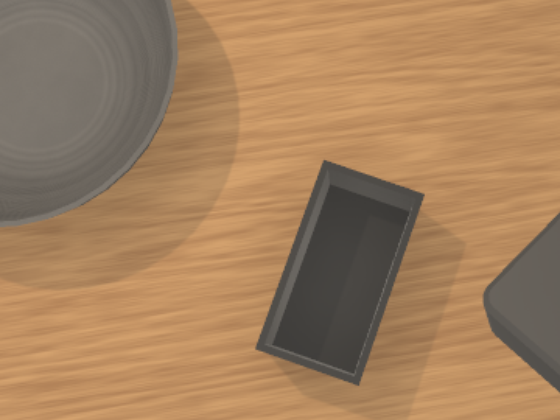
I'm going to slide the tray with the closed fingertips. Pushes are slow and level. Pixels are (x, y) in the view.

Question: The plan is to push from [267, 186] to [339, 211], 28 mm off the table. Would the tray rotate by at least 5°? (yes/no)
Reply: yes
